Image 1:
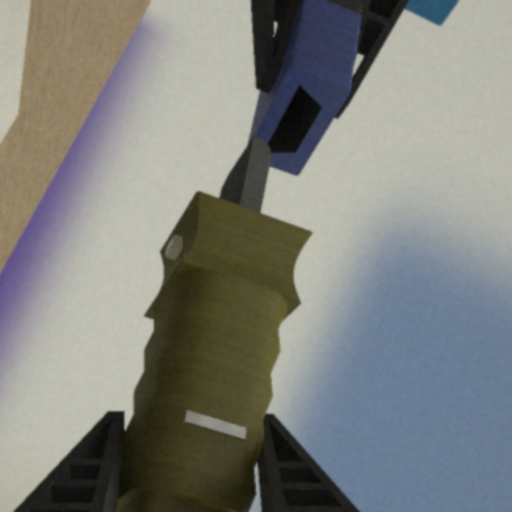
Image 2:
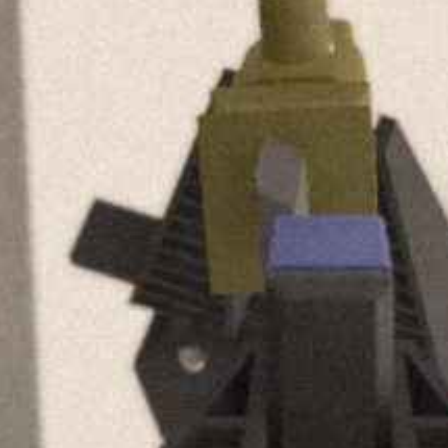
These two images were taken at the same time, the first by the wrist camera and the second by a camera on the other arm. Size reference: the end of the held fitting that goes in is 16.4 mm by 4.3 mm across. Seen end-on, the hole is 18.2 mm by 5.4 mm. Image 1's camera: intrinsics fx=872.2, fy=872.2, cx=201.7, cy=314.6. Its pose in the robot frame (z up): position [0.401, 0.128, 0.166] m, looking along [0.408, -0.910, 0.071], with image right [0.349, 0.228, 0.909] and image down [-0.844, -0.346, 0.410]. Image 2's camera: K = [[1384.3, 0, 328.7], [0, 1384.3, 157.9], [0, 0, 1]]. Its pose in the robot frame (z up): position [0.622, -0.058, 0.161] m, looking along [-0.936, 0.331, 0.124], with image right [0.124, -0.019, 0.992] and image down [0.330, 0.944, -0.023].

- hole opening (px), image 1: (294, 125)
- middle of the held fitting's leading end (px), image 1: (250, 158)
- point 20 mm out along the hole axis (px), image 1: (277, 213)
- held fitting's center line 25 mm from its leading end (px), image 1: (224, 278)
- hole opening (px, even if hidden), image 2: (329, 329)
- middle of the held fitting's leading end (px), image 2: (279, 254)
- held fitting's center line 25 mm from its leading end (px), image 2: (292, 183)
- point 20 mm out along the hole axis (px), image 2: (329, 276)
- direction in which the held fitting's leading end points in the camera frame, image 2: [-0.03, 0.27, -0.96]
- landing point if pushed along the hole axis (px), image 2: (278, 265)
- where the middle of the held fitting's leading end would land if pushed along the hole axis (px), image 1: (254, 140)
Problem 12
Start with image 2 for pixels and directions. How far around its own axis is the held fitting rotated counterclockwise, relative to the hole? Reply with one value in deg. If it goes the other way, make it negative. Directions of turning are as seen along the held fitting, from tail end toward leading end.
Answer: -3
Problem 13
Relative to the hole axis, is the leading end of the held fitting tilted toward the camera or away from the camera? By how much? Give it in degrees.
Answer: away, 5°
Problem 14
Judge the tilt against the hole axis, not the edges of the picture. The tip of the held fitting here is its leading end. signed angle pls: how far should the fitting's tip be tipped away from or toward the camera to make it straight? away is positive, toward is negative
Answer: -5°
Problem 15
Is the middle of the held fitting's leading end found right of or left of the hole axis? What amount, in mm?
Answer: left, 5.6 mm
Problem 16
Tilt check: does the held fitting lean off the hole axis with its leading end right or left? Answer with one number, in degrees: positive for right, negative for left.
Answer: -1
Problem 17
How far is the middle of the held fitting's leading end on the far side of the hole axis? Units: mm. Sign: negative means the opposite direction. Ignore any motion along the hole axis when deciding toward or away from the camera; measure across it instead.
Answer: -6.4
